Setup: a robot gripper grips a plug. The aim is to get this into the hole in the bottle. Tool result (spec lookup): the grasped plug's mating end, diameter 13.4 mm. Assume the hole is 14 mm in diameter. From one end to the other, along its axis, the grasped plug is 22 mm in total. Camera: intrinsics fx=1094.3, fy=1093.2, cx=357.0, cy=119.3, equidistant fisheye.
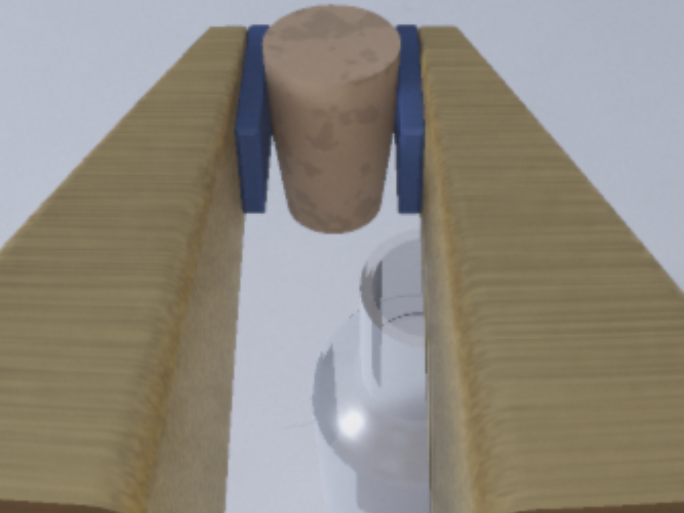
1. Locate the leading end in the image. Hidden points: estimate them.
(334,200)
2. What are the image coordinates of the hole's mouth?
(429,286)
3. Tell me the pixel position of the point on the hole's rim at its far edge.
(428,237)
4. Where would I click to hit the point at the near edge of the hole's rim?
(429,337)
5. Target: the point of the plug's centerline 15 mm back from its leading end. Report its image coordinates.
(332,98)
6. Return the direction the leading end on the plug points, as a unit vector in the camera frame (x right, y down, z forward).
[0.00, 0.78, 0.63]
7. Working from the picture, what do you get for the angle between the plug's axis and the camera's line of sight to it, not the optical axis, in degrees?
46.8
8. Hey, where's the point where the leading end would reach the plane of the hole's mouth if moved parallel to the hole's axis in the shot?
(336,251)
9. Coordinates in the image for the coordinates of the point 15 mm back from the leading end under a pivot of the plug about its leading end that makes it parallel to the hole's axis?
(330,122)
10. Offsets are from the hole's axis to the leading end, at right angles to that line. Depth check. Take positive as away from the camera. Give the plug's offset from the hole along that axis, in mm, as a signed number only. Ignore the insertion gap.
+5
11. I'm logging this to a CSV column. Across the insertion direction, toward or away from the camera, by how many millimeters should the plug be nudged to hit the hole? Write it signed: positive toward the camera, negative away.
5
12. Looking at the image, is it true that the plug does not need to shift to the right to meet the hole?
No
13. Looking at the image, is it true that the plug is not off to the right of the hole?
Yes
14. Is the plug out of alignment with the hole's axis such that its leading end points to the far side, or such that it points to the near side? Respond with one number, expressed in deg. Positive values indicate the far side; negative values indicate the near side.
-13.5
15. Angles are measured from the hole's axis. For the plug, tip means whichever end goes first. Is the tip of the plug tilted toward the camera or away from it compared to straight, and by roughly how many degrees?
Toward the camera, 13.5°
